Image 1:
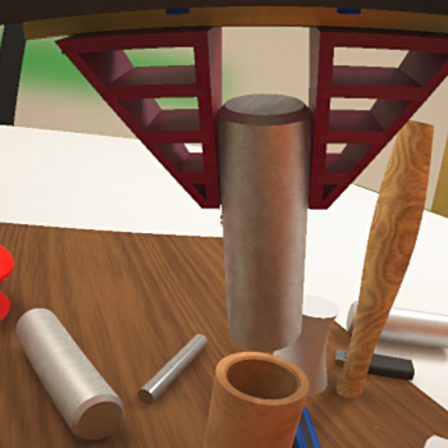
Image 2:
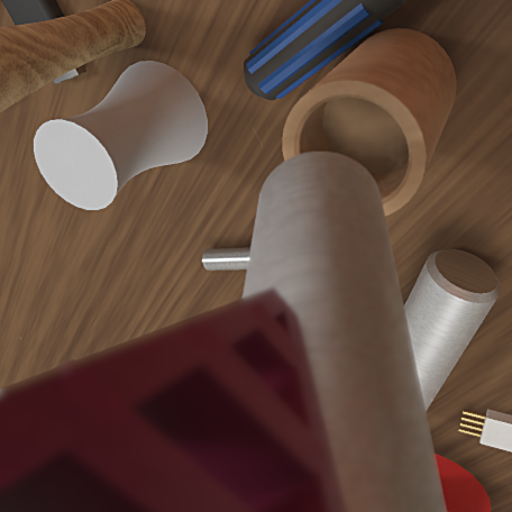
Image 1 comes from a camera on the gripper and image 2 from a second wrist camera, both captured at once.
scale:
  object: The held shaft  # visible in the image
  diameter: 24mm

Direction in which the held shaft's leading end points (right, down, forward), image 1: [0.00, 0.91, 0.42]
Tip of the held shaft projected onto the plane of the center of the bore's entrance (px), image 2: (343, 169)
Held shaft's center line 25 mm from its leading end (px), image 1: (264, 270)
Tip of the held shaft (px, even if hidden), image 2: (319, 203)
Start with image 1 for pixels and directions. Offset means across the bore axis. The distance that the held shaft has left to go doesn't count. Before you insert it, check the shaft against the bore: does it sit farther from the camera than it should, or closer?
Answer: Farther
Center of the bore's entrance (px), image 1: (262, 376)
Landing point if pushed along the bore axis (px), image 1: (256, 370)
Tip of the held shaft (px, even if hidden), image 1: (265, 330)
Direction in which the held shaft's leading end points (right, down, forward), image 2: [0.01, -0.57, 0.82]
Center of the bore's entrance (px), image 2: (351, 155)
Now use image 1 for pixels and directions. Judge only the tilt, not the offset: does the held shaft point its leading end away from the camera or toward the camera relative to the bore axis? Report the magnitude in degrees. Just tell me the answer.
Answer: Away, 17 degrees
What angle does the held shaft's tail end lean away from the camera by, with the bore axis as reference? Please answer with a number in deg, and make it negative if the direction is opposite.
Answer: -17
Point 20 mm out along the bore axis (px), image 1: (273, 326)
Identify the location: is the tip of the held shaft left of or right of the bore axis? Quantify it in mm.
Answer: Left, 2.5 mm
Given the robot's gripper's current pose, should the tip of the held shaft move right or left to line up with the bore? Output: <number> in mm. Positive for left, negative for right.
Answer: -2.5
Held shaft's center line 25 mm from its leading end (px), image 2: (321, 279)
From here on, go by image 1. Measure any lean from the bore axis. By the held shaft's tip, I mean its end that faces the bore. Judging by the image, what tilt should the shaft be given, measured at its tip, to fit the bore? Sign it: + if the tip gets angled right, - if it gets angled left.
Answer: -8°
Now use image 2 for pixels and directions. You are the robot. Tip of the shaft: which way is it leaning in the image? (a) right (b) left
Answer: b
